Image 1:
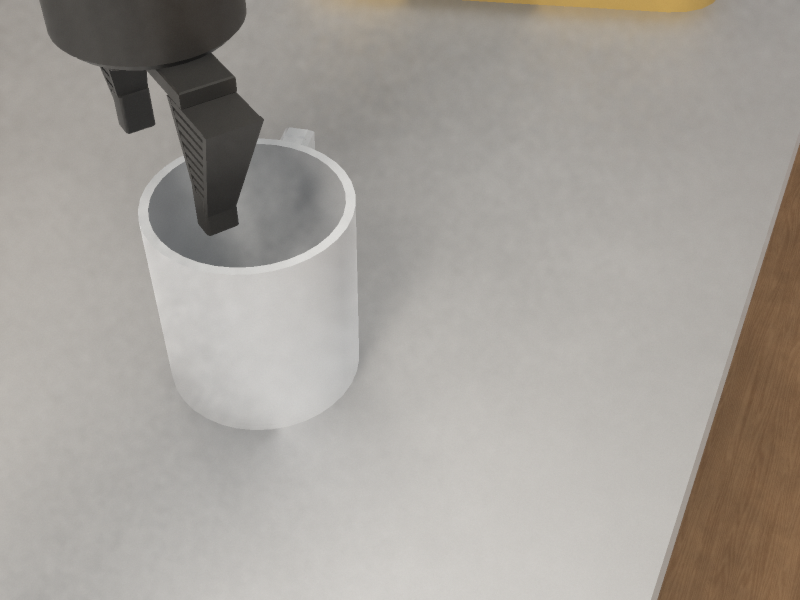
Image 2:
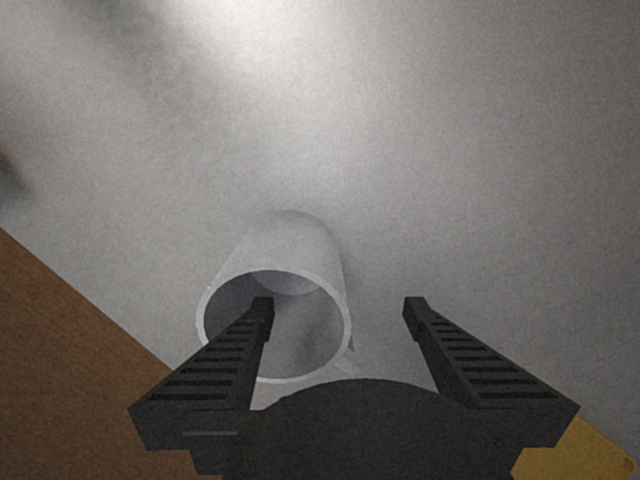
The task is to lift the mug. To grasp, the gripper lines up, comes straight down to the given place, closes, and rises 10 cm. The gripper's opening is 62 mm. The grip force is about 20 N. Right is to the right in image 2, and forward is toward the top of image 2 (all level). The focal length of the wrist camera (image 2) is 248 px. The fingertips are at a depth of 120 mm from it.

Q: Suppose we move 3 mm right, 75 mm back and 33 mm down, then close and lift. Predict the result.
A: The fingers miss it, and close on air.
